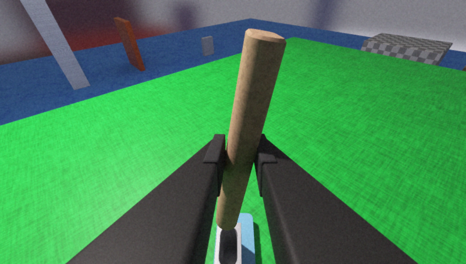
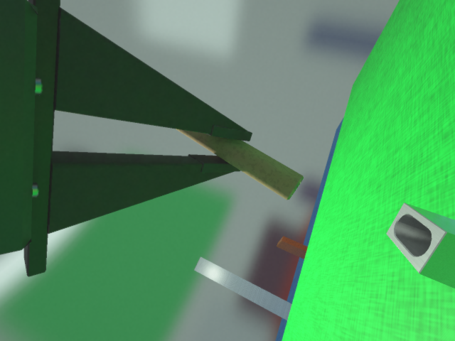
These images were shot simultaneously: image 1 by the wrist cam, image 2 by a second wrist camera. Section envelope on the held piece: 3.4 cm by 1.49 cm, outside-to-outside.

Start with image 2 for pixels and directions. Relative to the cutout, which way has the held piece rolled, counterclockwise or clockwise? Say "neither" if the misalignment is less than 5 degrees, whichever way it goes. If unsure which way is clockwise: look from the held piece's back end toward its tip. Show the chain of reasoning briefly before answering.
Across its tip, its midline runs from (292, 195) to (301, 180)
Matched to the cutout, that would run from (292, 195) to (301, 180)
So it's rolled about 0°
So: neither
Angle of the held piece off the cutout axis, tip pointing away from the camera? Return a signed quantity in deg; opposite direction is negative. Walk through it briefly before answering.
If it were straight, the held piece would be seen about 86° from end-on
It's seen about 91° from end-on
Its back end leans 91 - 86 = 5° away from the camera, so its tip points towards the camera
So: -5
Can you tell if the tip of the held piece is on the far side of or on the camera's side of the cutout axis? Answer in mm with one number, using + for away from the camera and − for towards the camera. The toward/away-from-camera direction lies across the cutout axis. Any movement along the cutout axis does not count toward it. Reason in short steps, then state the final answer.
Image 2: tip at (296, 188), cutout at (410, 233)
Image 1: tip at (226, 208), cutout at (228, 245)
Let g be the gap along the axis, d the offset away from image 2's camera, and s the offset downward in image 2
s ≈ -1.5 mm
In image 2 it looks 59.9 mm out along the axis: 0.88 g + 0.47 d = 59.9
In image 1 it looks 23.1 mm out along the axis: 0.34 g + 0.93 d - 0.09 s = 23.1
Solving: g = 68.2 mm, d = -0.2 mm
So: -0.2
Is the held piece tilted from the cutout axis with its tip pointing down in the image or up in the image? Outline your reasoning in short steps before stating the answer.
Tip at (296, 188)
50 mm back along its center line: (236, 151)
If it were straight, that would be at (229, 163)
The difference has a component of 13.5 px up in the image
At about 1.36 px/mm, that's 13.5 / 1.36 = 9.9 mm
Its back end leans asin(9.9 / 50) = 11° that way, so its tip points down in the image
So: Down
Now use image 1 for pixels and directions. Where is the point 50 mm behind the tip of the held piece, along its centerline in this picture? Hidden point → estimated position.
(238, 156)
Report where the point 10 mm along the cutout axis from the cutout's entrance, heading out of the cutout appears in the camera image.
(228, 241)
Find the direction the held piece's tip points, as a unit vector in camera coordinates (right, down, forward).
[-0.15, 0.84, 0.52]
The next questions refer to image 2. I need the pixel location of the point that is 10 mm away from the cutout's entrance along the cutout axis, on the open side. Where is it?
(391, 225)
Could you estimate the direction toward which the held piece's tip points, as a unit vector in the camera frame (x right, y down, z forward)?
[0.79, 0.52, -0.32]
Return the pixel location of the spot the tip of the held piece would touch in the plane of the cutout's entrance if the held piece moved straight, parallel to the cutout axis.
(411, 230)
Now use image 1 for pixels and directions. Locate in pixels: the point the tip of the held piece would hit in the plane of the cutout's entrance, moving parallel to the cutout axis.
(230, 245)
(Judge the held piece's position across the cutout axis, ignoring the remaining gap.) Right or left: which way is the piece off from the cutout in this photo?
It's off to the right.
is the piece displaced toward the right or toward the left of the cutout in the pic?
toward the right
